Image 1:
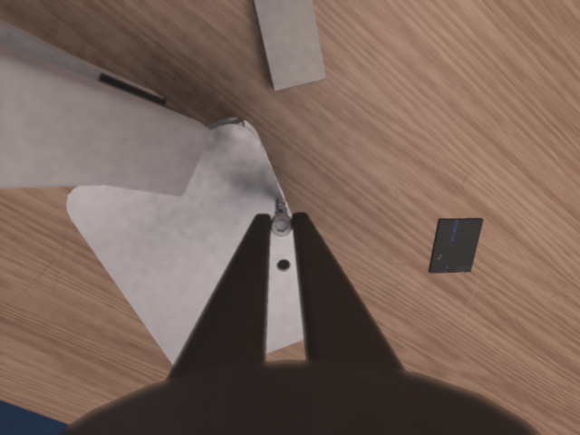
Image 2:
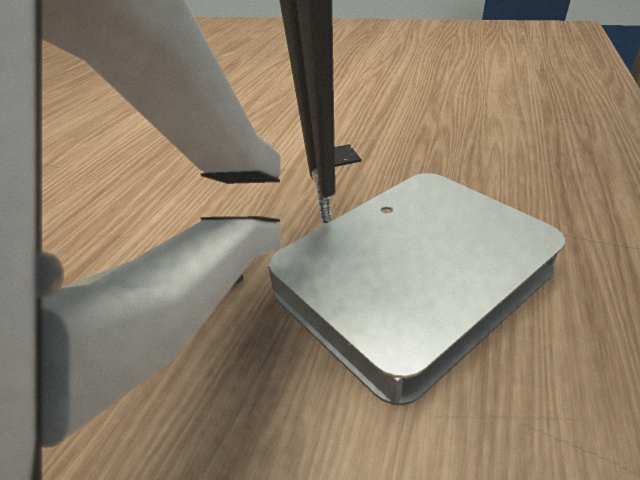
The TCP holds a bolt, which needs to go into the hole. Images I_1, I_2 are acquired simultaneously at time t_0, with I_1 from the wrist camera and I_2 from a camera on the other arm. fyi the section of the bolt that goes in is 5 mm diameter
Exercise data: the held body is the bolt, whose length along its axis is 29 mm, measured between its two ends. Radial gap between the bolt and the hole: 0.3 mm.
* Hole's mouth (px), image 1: (283, 265)
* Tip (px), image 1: (280, 202)
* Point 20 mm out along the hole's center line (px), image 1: (288, 289)
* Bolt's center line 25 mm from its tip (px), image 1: (281, 223)
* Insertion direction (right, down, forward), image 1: [-0.11, -0.39, 0.92]
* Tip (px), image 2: (326, 220)
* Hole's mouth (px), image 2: (386, 209)
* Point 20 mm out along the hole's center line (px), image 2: (388, 175)
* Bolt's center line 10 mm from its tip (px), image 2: (324, 204)
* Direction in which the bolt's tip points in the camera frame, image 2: [0.09, 0.71, 0.70]
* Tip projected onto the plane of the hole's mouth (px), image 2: (326, 226)
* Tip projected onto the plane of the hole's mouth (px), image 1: (280, 199)
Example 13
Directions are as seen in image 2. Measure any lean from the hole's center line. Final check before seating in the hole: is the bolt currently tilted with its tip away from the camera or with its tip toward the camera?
It is tilted with its tip 5° away from the camera.
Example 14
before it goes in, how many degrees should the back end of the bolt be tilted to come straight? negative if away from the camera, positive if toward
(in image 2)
-5°
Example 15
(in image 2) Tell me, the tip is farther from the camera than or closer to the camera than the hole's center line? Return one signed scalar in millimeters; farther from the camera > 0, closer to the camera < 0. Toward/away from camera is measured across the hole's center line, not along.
-13
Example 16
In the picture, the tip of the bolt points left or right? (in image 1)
right
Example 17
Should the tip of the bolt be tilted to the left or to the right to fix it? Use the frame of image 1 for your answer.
The tip should be tilted to the left.
